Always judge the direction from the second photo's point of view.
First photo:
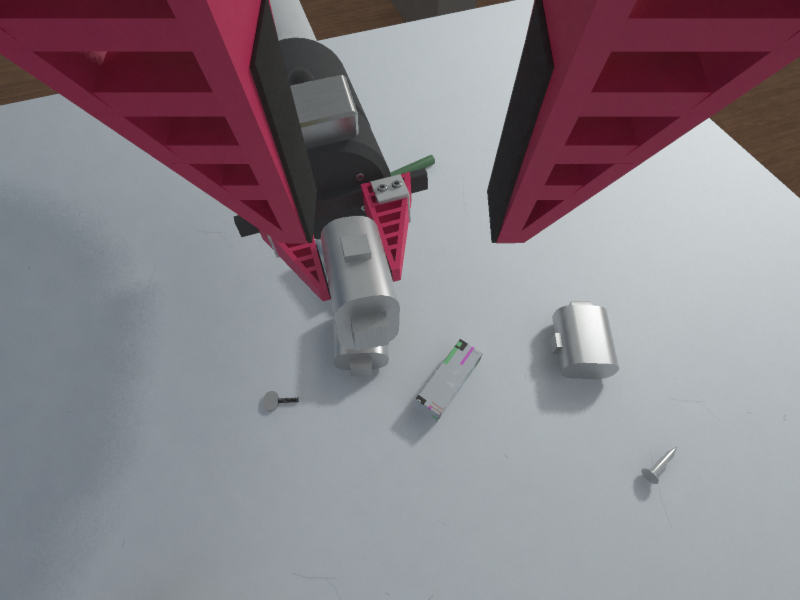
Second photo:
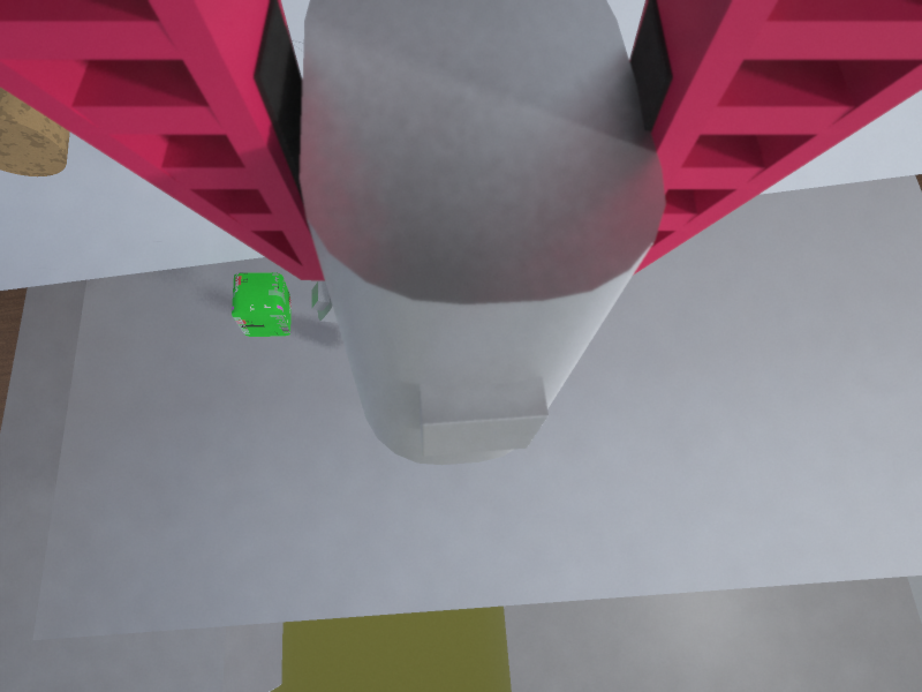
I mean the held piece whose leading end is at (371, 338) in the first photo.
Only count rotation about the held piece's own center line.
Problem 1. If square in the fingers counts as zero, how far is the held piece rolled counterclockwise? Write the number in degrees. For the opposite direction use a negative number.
5

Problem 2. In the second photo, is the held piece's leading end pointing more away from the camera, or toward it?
Away
